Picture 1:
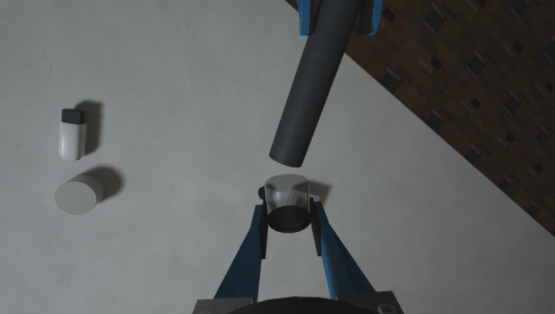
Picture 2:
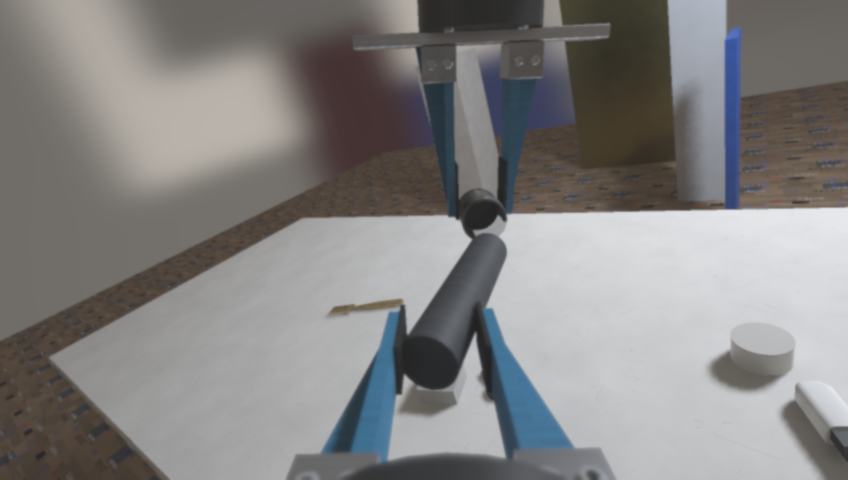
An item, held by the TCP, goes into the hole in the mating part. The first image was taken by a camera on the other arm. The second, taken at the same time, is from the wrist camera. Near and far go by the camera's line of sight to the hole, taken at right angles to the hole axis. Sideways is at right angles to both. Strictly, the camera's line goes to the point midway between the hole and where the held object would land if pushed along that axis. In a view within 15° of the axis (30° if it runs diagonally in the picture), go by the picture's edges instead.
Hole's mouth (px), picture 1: (286, 181)
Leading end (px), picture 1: (285, 159)
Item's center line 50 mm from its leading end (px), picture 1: (314, 76)
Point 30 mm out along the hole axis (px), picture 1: (283, 128)
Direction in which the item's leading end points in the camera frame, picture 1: [-0.31, 0.91, 0.29]
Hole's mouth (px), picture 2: (484, 220)
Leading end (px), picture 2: (487, 251)
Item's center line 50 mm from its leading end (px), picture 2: (464, 294)
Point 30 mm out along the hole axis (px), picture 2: (496, 239)
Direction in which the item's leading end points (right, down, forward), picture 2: [0.33, -0.34, 0.88]
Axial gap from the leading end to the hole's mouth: 8 mm
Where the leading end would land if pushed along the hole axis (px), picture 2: (484, 245)
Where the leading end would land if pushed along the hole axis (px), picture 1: (286, 172)

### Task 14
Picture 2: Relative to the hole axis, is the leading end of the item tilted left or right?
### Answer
Right

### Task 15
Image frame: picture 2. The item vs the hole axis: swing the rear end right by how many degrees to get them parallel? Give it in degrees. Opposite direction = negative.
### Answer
+20

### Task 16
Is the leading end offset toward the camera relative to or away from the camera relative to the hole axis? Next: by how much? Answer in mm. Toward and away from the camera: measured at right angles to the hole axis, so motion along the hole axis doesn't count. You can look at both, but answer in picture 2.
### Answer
Away, 13 mm

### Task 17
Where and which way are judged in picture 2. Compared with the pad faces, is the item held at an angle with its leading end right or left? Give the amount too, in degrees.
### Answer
Right, 18 degrees
